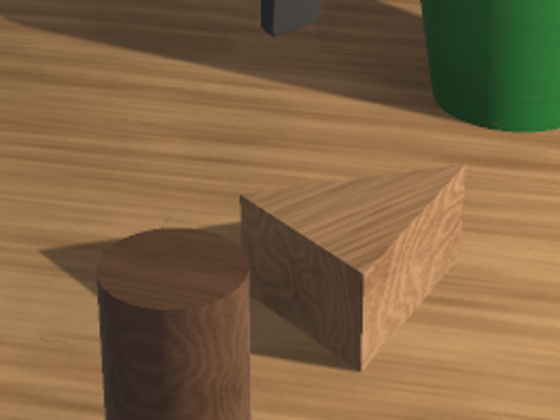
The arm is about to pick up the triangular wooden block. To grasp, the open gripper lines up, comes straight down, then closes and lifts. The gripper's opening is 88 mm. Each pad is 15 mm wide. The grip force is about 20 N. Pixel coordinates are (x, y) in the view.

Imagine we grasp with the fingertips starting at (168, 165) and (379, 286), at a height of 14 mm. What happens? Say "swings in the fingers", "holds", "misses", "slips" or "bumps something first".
bumps something first
